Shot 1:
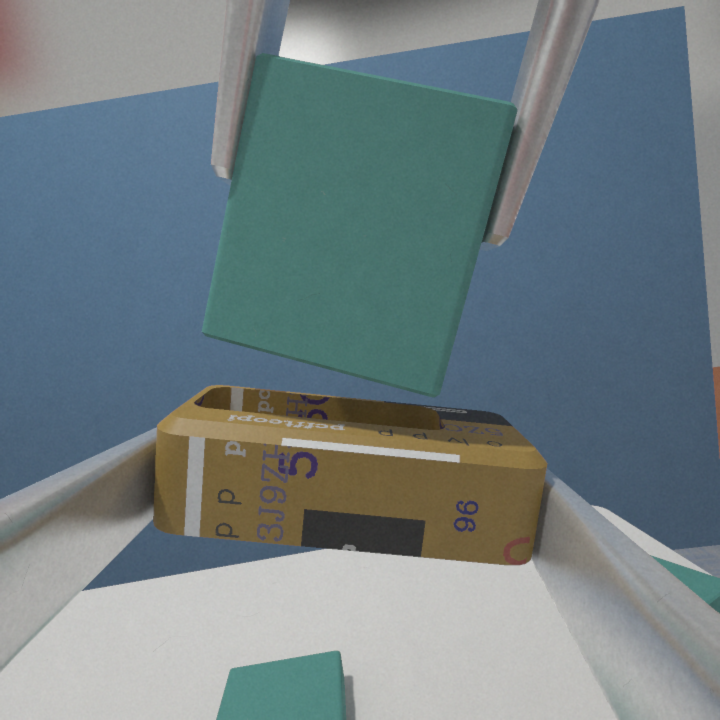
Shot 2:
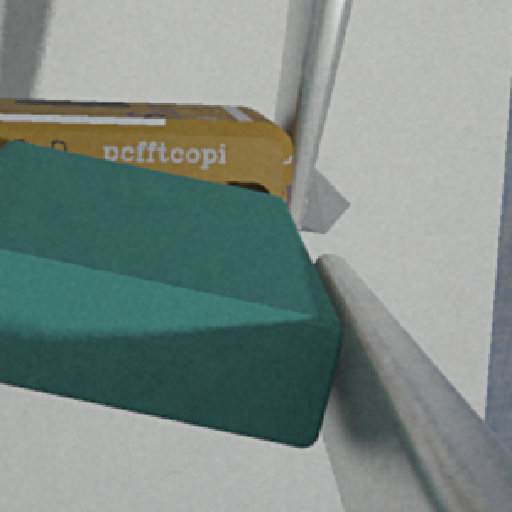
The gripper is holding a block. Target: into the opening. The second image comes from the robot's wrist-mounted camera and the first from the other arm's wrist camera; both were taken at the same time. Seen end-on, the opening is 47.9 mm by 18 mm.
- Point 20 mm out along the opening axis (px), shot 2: [140, 274]

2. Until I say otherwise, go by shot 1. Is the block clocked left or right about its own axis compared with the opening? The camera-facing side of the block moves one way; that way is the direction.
Left
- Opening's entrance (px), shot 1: [322, 406]
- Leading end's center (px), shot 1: [323, 361]

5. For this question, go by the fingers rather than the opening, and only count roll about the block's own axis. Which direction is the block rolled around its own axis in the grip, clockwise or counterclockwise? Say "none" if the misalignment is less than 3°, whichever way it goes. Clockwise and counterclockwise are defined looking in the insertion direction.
Clockwise
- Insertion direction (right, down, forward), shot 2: [-0.09, -0.14, 0.99]

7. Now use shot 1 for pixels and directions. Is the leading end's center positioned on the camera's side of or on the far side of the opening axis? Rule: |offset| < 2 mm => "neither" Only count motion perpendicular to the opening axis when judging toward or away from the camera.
Camera's side

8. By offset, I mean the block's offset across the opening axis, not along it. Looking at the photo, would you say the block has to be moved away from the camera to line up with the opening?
Yes

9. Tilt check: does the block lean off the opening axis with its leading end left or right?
Left

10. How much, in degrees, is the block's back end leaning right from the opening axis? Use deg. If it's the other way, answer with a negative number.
8
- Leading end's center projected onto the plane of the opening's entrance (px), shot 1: [318, 415]
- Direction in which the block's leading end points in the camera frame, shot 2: [0.05, -0.14, 0.99]
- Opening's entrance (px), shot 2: [129, 232]
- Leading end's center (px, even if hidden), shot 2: [138, 210]
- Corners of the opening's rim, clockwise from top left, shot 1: [188, 406], [215, 385], [433, 407], [448, 431]
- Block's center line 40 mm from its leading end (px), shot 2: [119, 312]
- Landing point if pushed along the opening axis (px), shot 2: [132, 193]
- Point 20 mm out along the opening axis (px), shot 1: [331, 307]
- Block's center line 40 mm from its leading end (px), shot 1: [375, 140]

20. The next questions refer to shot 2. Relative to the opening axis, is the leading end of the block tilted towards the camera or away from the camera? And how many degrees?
Away, 2°

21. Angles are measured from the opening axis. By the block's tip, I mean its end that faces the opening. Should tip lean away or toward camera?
toward

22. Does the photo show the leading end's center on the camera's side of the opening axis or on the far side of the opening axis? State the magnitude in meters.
Camera's side, 0.006 m

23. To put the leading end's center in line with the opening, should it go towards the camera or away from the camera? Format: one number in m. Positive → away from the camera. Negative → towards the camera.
0.006
